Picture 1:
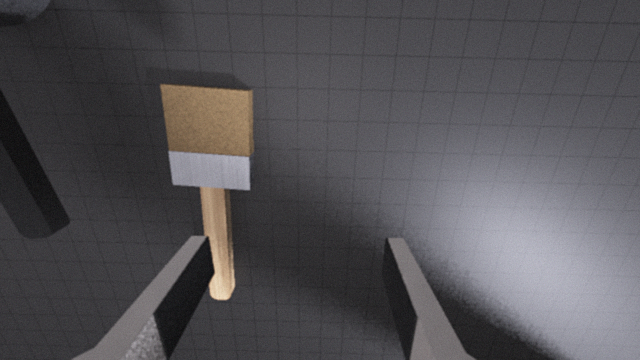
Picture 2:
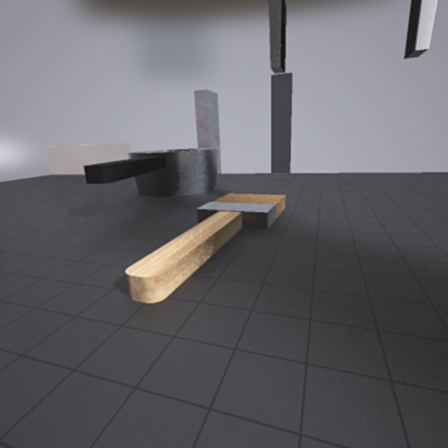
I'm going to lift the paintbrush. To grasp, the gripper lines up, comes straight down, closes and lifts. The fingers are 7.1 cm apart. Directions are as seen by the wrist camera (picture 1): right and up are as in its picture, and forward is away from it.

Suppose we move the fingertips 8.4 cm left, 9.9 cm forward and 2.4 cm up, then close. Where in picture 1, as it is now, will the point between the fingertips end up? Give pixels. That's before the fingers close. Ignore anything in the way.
[200, 189]

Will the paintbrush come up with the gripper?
No

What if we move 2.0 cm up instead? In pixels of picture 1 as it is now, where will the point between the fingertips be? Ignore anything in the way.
[297, 207]

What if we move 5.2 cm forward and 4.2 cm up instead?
[304, 162]

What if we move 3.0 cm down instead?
[297, 329]

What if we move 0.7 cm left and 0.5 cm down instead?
[281, 267]

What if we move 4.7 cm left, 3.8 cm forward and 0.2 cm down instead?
[219, 240]
